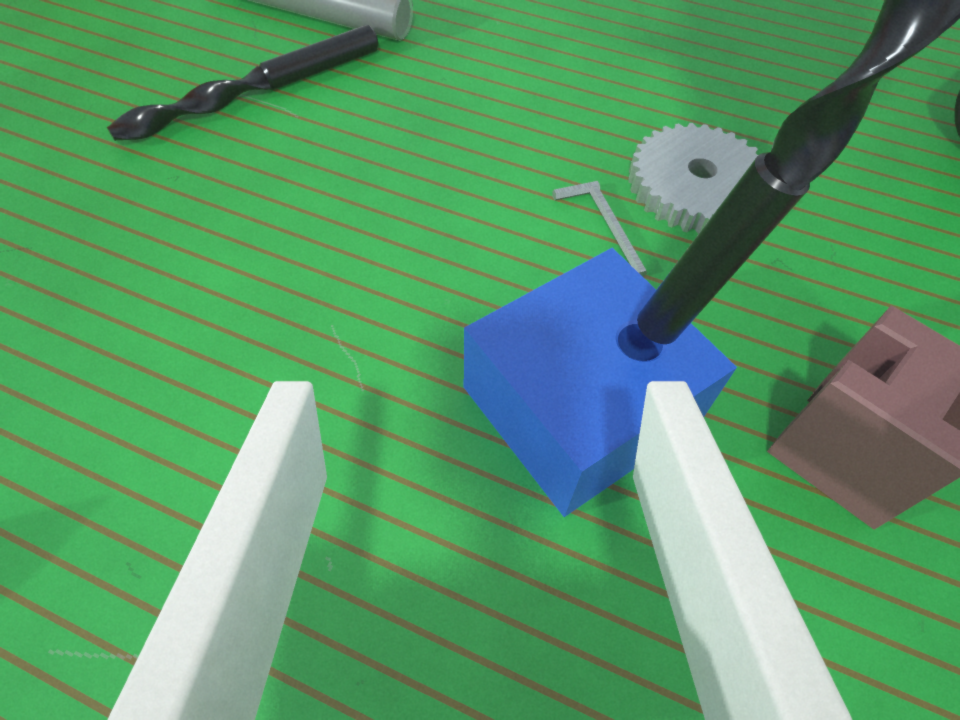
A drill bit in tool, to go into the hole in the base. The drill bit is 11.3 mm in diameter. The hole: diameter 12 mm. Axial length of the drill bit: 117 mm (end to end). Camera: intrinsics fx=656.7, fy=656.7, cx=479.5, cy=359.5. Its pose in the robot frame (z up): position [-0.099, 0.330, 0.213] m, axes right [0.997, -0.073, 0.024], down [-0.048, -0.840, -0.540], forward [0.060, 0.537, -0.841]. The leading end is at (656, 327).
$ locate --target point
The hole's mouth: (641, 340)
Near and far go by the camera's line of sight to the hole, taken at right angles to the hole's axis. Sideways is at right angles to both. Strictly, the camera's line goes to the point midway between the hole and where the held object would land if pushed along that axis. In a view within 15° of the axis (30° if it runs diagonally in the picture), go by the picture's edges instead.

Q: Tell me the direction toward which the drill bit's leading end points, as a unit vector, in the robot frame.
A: [-0.22, 0.02, -0.98]
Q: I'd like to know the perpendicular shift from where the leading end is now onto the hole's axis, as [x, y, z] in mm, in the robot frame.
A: [-0.9, 3.0, 0.0]
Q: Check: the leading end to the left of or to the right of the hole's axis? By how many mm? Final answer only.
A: right, 2.3 mm
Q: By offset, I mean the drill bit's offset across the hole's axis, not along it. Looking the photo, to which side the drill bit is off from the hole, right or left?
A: Right
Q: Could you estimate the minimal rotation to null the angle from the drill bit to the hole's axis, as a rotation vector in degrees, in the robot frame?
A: [-1, -12, 0]
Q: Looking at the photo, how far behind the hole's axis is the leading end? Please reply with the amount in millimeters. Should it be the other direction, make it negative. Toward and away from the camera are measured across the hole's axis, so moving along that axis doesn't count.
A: -2.1
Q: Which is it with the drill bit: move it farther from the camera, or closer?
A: Move it farther from the camera, 2.1 mm.
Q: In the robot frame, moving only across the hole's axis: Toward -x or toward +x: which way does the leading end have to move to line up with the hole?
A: -x
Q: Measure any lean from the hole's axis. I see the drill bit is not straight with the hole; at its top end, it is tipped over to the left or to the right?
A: It is tipped to the right.
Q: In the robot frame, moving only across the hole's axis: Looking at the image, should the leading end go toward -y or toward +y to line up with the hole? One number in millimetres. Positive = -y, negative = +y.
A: -3.0
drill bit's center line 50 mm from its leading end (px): (778, 178)
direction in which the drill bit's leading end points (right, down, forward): [-0.24, 0.52, 0.82]
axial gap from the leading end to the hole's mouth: 9.8 mm
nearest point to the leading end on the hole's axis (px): (650, 318)
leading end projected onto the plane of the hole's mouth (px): (646, 349)
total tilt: 13 degrees
